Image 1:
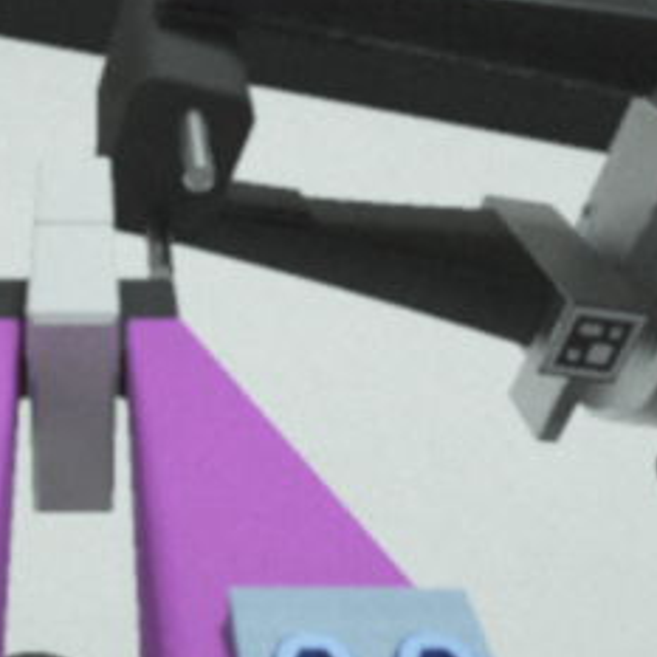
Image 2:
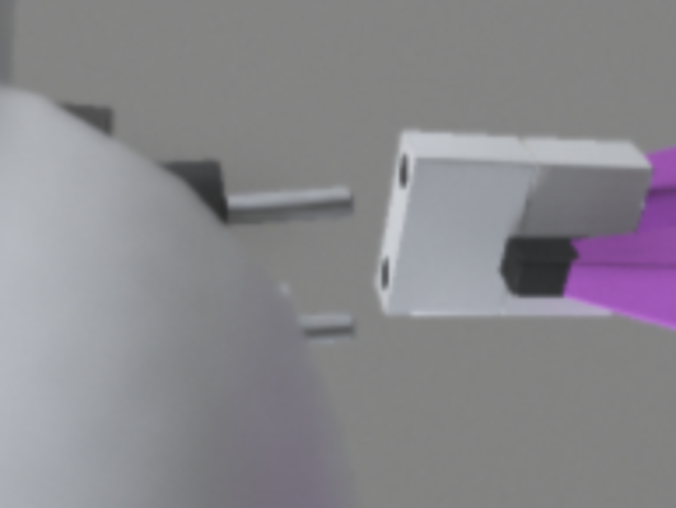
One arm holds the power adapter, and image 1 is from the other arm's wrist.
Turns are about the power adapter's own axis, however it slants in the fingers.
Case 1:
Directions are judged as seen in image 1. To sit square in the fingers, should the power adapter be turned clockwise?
no
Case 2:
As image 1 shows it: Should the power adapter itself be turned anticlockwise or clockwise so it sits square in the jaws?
anticlockwise
